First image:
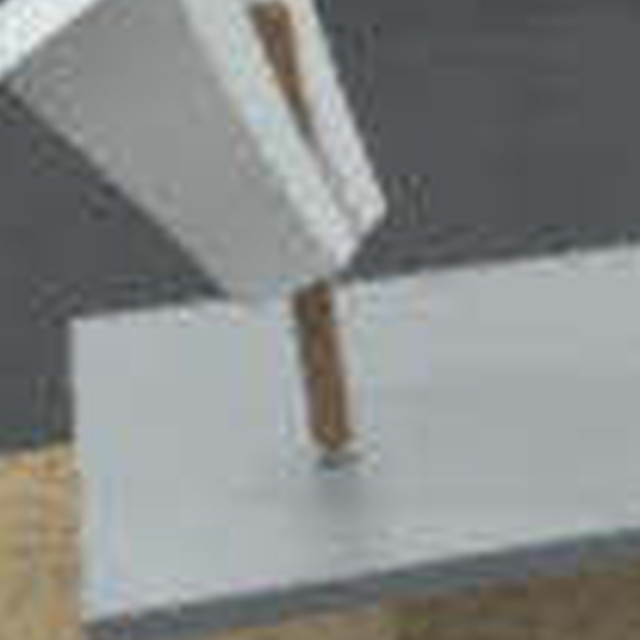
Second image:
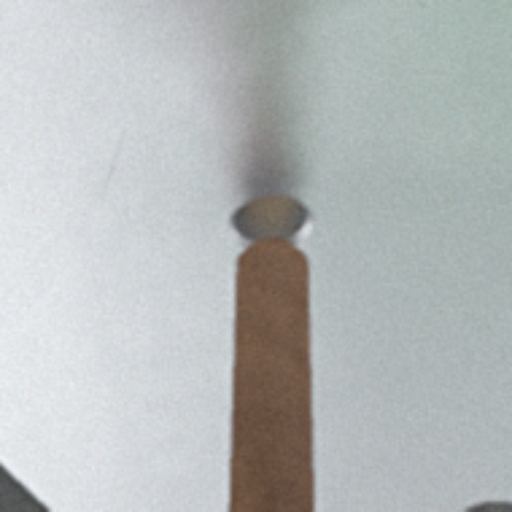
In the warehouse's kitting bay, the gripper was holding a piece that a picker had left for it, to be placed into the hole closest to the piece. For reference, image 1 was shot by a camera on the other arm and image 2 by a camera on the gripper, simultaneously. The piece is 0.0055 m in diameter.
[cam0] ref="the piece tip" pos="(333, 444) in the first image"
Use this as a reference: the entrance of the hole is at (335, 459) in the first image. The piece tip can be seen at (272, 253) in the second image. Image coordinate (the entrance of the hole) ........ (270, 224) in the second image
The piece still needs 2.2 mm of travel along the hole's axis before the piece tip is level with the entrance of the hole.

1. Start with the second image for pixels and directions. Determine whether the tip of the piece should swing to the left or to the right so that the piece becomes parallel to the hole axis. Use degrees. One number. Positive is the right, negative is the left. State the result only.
-4.5
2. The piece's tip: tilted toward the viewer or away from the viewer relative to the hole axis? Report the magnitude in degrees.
0.4 degrees away
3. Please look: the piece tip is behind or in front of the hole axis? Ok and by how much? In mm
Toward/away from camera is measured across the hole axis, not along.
0 mm
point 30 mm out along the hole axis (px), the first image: (310, 244)
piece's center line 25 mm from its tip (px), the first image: (307, 271)
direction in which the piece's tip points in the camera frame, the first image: [0.04, 0.90, 0.43]
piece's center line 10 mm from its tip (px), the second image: (272, 403)
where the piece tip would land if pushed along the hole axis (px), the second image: (270, 224)
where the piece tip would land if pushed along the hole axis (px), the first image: (335, 460)
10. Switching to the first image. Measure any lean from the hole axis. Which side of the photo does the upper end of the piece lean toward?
The left.
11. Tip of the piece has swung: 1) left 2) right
2
